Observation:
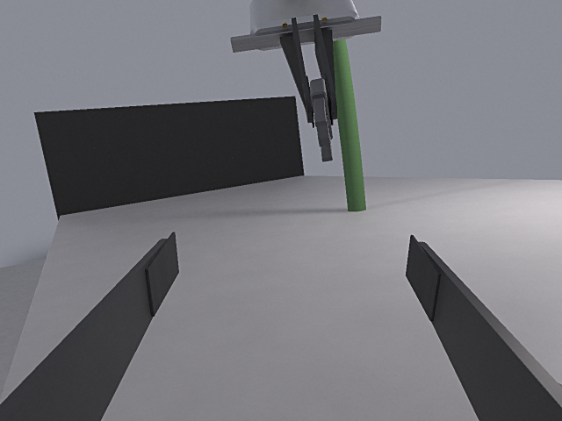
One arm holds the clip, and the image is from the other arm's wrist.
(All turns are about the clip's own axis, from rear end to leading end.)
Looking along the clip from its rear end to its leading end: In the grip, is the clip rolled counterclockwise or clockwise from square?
Clockwise
